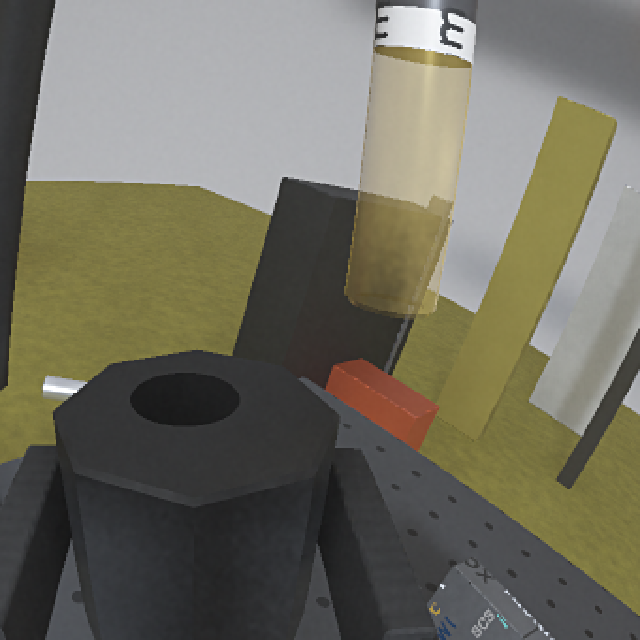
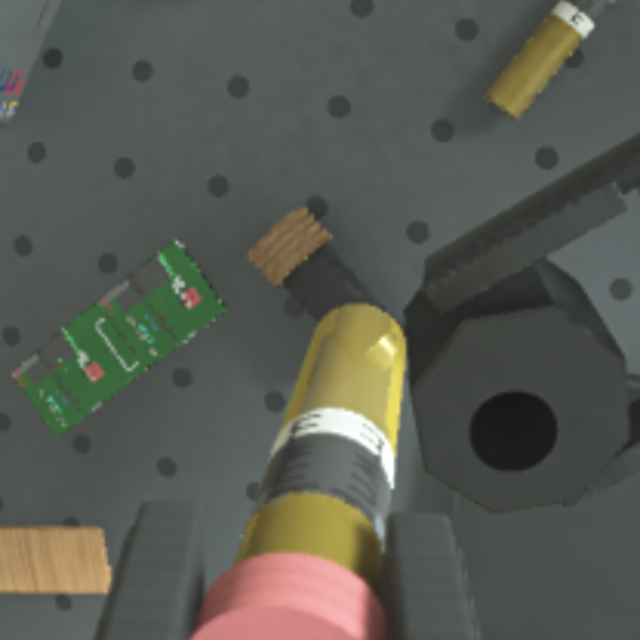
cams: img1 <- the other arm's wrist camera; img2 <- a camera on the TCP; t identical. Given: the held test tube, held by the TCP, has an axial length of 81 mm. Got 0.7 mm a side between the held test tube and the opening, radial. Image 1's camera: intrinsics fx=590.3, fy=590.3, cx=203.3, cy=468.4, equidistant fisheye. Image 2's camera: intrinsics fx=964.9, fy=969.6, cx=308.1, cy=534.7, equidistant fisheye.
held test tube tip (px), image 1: (389, 305)
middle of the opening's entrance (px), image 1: (184, 397)
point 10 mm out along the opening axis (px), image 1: (185, 334)
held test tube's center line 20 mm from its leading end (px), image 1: (408, 183)
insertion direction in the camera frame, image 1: [-0.02, 0.81, 0.59]
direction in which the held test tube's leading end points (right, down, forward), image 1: [-0.05, 0.84, 0.55]
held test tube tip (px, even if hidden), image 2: (359, 346)
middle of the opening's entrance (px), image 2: (513, 432)
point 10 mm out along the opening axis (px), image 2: (520, 458)
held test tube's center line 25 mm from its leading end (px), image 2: (344, 412)
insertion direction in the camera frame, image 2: [0.07, -0.53, 0.84]
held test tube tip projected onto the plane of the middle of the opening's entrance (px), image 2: (360, 321)
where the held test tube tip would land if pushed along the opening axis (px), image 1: (378, 369)
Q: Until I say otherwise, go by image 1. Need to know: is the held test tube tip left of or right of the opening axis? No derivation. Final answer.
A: right
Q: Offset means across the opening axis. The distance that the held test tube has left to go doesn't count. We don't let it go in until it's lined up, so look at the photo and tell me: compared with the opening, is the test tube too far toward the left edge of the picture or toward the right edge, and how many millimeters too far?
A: Toward the right edge, 29.9 mm
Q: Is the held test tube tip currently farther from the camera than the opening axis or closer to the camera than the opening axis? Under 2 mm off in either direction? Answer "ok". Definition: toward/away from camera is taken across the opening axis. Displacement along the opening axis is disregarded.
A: farther
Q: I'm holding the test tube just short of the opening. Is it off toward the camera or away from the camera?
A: It's off away from the camera.
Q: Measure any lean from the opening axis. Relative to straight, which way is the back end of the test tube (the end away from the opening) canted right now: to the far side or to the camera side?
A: Far side
